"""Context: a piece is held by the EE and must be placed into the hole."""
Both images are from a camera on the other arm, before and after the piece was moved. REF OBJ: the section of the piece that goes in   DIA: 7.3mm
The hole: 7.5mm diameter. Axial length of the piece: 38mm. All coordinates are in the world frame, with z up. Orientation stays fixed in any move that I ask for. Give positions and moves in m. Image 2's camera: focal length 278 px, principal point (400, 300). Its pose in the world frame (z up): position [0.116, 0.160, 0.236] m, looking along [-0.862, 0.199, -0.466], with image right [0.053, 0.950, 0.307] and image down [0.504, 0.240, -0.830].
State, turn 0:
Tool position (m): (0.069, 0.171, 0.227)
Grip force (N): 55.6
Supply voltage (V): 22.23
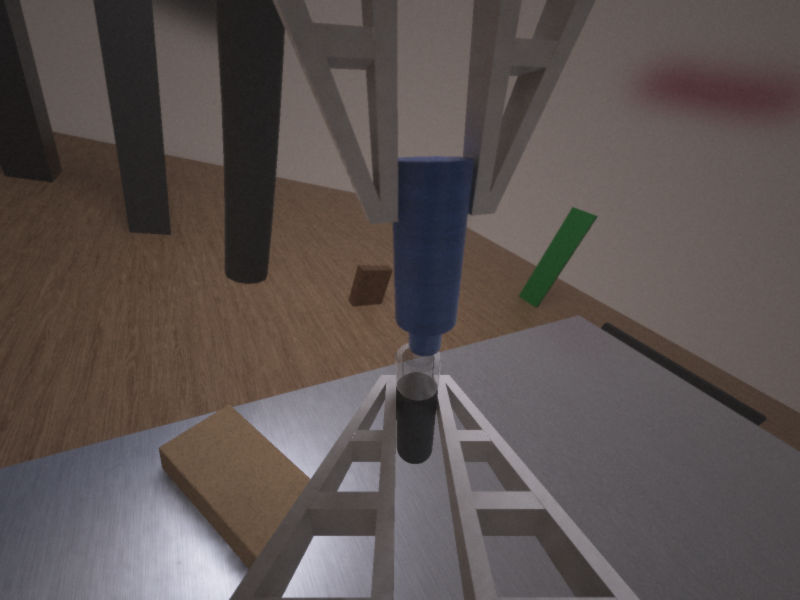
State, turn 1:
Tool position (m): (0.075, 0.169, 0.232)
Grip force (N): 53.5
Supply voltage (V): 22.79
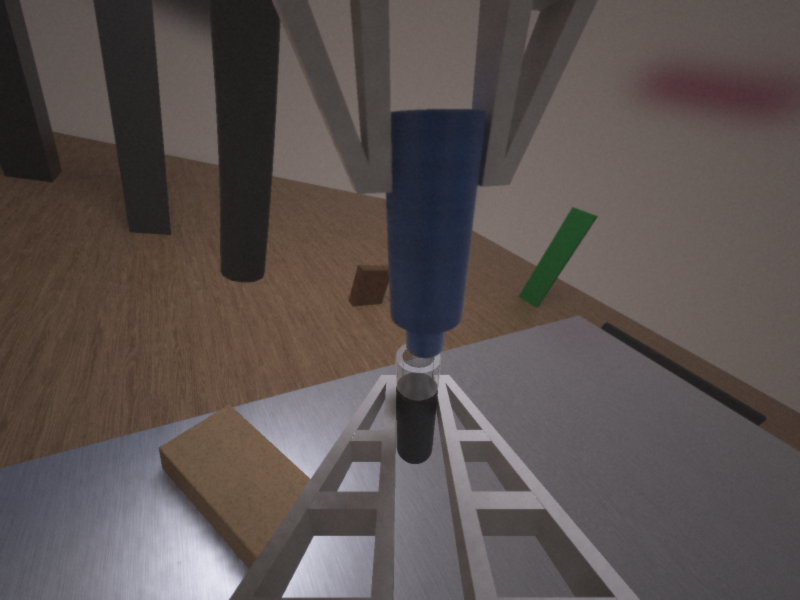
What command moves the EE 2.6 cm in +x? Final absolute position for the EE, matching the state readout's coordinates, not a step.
(0.101, 0.169, 0.232)
